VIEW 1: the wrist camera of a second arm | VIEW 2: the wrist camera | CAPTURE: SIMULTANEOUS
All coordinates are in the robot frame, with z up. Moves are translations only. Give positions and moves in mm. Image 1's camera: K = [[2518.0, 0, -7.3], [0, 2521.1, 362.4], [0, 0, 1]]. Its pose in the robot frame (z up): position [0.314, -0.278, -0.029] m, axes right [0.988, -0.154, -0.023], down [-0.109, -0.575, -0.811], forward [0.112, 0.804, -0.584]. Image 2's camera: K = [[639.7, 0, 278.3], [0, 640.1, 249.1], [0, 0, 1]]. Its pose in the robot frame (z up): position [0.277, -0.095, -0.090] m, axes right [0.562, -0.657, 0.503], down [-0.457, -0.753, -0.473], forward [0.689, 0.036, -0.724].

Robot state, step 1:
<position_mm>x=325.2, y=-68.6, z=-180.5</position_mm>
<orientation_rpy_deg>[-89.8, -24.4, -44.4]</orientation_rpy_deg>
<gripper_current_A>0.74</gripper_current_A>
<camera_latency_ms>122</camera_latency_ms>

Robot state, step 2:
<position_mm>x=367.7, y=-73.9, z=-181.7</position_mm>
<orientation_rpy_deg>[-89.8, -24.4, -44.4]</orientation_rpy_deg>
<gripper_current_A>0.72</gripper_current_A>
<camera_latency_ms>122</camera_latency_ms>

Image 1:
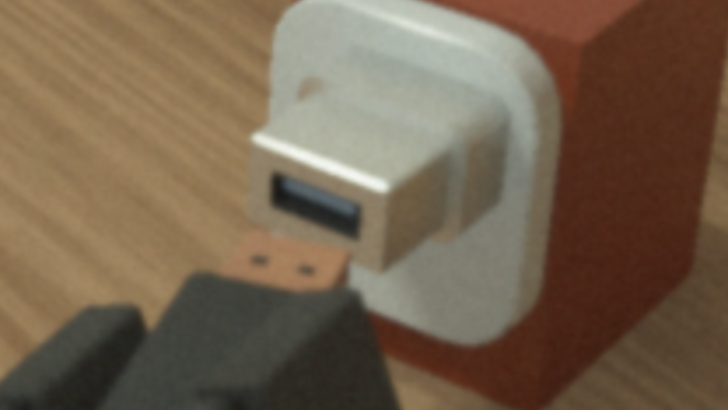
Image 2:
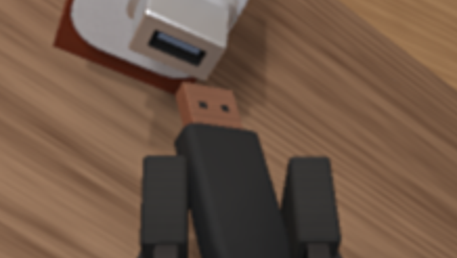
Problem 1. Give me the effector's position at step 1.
x=325.2, y=-68.6, z=-180.5
